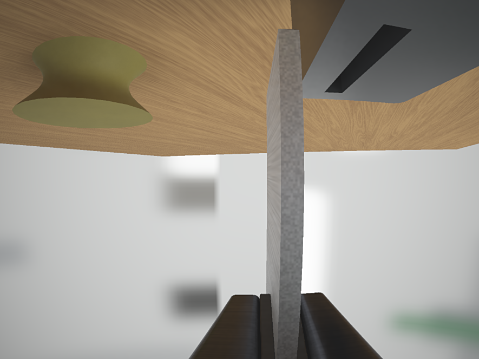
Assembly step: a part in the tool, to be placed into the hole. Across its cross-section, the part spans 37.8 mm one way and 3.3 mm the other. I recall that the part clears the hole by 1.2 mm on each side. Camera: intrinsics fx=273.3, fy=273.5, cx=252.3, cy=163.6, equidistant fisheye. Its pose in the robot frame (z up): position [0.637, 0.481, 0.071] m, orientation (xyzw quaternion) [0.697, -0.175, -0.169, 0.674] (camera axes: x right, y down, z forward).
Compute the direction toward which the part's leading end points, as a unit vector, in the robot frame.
[0.00, 0.00, -1.00]
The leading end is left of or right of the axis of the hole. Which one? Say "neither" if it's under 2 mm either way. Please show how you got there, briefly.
Leading end at [278, 71], hole at [357, 68]
Gap along the axis ≈ 1.5 mm
Pushed straight in, it lands at [277, 65]
Its miss has a component of 79.6 px left
Scale that way ≈ 4.46 px/mm
Offset = 79.6 / 4.46 = 17.8 mm
Final answer: left
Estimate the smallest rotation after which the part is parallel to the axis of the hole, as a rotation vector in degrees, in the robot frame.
[0, 0, 0]
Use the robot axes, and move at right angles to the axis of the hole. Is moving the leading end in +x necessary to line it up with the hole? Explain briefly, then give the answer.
Move right ≈ 17.8 mm, along [0.97, -0.23, 0.00]
Move away from the camera ≈ 3.9 mm, along [-0.23, -0.97, 0.00]
x: 17.8 × 0.97 + 3.9 × -0.23 = 16.4 mm
Final answer: yes
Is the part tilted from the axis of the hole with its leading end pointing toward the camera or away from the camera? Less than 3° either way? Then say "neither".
neither
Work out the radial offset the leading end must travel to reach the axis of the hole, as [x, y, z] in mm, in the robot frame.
[16.4, -8.0, 0.0]
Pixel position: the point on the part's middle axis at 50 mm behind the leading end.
[277, 298]
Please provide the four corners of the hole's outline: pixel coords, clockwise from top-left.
[383, 24], [412, 29], [342, 93], [324, 92]
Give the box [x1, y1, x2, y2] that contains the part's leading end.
[266, 27, 299, 95]
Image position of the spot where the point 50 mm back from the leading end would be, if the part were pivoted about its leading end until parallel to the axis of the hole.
[277, 298]
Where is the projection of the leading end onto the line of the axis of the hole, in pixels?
[358, 74]
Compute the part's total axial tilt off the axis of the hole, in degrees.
0°
